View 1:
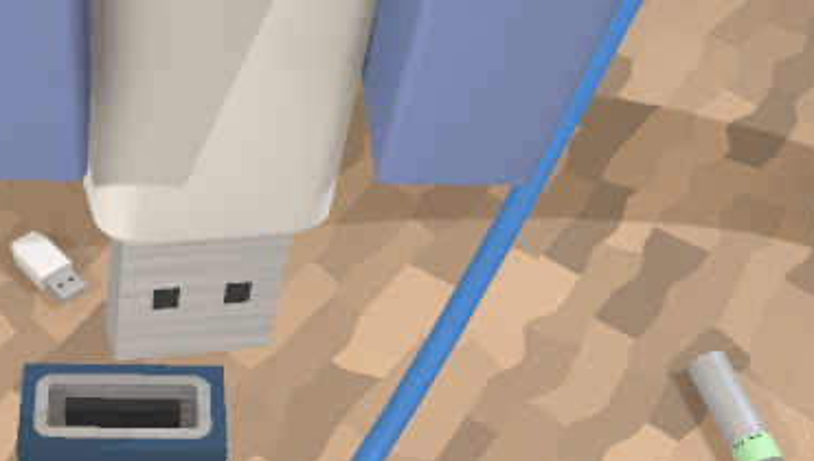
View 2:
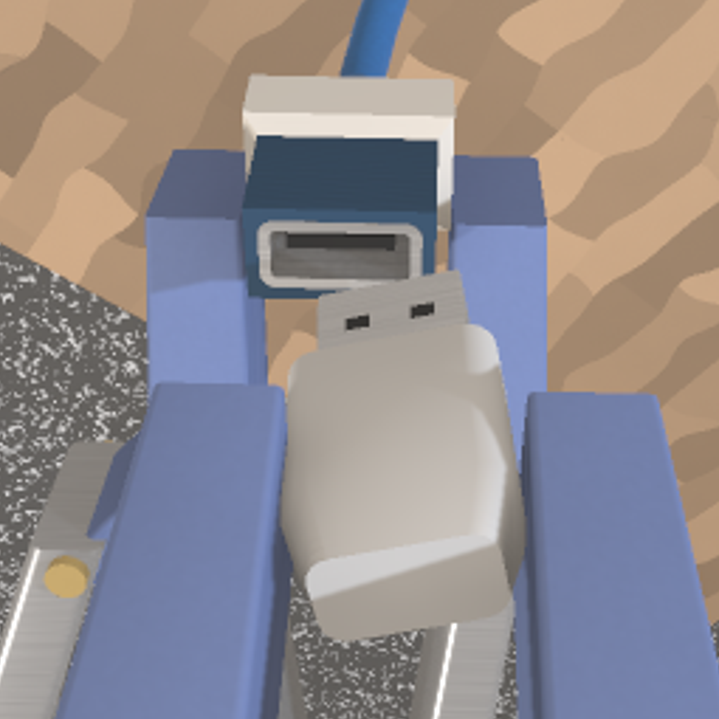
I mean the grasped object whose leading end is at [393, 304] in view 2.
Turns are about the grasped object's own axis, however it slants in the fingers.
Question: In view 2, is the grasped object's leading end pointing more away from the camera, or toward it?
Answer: away
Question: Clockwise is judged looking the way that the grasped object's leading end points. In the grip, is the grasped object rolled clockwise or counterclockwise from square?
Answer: counterclockwise
